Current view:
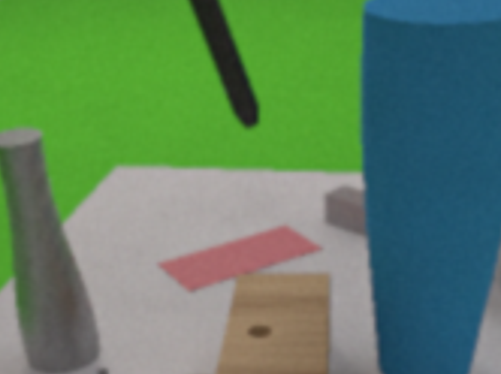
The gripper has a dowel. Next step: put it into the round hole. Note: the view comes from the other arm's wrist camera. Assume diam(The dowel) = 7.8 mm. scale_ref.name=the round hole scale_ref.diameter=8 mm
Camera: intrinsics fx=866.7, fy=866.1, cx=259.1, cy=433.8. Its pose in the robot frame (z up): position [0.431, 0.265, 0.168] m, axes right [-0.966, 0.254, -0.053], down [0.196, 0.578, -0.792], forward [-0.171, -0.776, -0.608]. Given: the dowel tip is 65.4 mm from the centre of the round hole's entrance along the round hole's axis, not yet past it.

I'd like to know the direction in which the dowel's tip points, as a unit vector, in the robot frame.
[-0.29, 0.13, -0.95]

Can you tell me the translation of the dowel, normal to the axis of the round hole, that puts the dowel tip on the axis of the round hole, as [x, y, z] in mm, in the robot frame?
[2.1, 2.2, 0.0]

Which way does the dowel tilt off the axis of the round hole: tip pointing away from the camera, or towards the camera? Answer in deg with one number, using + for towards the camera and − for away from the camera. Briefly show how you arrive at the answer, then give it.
If it were straight, the dowel would be seen about 72° from end-on
It's seen about 77° from end-on
Its back end leans 77 - 72 = 5° away from the camera, so its tip points towards the camera
Answer: 5

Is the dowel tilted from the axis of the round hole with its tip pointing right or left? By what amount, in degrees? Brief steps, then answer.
Tip at (252, 125)
30 mm back along its center line: (210, 17)
If it were straight, that would be at (246, 9)
The difference has a component of 36.0 px left
At about 3.81 px/mm, that's 36.0 / 3.81 = 9.4 mm
Its back end leans asin(9.4 / 30) = 18° that way, so its tip points right
Answer: Right, 18 degrees

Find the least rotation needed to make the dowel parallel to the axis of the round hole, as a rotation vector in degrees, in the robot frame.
[-8, -17, 0]
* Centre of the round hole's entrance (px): (259, 331)
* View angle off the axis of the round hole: 59 degrees
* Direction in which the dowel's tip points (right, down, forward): [0.37, 0.77, 0.52]
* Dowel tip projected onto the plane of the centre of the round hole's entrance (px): (264, 326)
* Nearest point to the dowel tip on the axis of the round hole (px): (247, 129)
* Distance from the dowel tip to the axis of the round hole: 3.0 mm
